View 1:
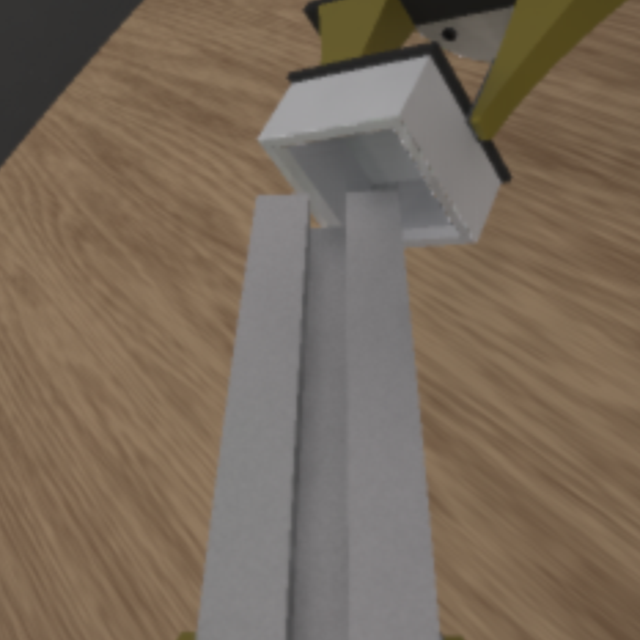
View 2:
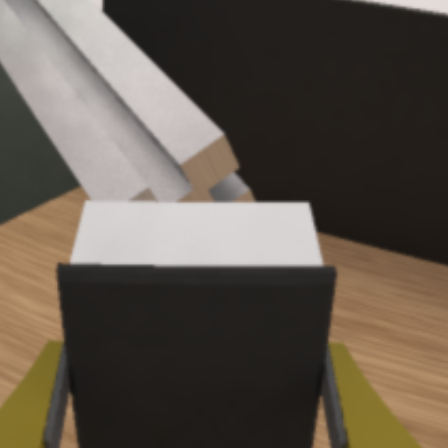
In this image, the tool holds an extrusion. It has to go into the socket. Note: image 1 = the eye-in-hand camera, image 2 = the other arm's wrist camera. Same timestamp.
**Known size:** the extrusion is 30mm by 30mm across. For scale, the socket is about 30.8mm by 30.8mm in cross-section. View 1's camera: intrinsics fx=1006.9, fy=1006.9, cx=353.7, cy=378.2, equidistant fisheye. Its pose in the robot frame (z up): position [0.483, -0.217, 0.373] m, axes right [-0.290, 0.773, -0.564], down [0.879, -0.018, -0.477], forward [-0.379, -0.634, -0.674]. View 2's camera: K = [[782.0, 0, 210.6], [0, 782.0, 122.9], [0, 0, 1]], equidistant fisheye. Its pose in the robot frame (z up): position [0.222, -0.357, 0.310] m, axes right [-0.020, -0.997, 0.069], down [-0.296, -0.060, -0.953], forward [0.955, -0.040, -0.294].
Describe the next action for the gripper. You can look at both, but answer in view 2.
Tilt the extrusion's back end 29.4 deg to the right and 9.2 deg further from the camera, pivoting on its tip. Twist it 24.9 deg anticlockwise, as seen from its back end. Shift the extrusion 1.7 mm to the right and 2.8 mm further from the camera. Then slide it straight in.
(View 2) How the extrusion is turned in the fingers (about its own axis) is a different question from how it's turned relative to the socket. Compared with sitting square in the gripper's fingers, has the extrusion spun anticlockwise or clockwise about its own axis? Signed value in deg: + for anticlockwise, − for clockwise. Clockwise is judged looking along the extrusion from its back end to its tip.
3.7
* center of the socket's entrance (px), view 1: [366, 191]
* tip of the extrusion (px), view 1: [330, 253]
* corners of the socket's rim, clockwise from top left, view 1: [282, 152], [390, 135], [450, 231], [345, 240]
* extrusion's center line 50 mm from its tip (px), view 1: [327, 396]
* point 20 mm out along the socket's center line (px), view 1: [334, 254]
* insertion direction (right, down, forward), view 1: [0.36, -0.81, 0.47]
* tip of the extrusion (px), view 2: [189, 218]
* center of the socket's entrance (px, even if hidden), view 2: [196, 290]
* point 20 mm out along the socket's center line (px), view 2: [196, 235]
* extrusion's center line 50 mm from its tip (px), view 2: [98, 106]
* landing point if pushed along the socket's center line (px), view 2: [187, 279]
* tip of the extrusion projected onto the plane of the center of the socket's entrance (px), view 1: [366, 182]
